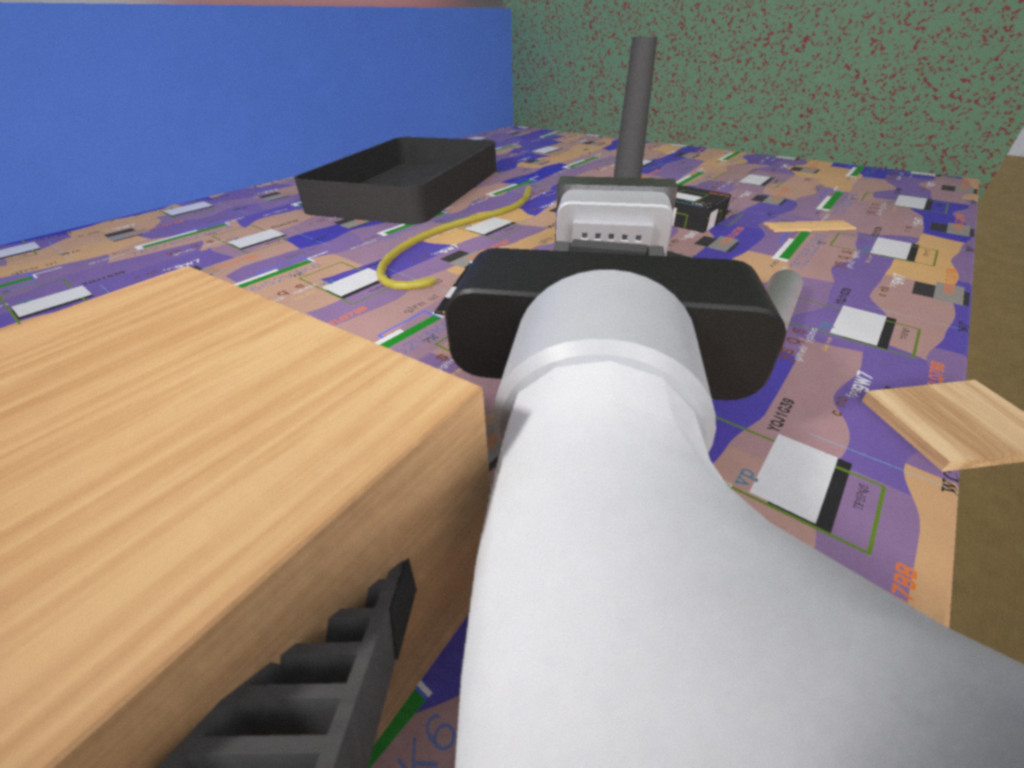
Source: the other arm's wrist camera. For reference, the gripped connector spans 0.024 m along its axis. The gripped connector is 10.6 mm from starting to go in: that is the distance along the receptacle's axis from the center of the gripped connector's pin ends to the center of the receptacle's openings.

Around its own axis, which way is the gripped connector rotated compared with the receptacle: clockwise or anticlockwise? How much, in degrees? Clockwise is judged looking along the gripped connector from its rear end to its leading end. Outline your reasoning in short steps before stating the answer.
Across its leading end, its midline runs from [581, 241] to [641, 246]
Matched to the receptacle, that would run from [581, 241] to [641, 246]
So it's rolled about 0°
So: 0°
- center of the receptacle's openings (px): [611, 237]
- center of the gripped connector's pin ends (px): [611, 243]
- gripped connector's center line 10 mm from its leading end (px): [609, 249]
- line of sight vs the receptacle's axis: 20°
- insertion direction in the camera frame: [0.18, -0.61, 0.77]
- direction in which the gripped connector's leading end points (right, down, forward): [0.28, -0.55, 0.79]
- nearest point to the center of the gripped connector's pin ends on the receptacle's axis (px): [611, 243]
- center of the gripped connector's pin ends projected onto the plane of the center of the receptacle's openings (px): [611, 237]
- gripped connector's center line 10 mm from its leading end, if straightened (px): [610, 250]
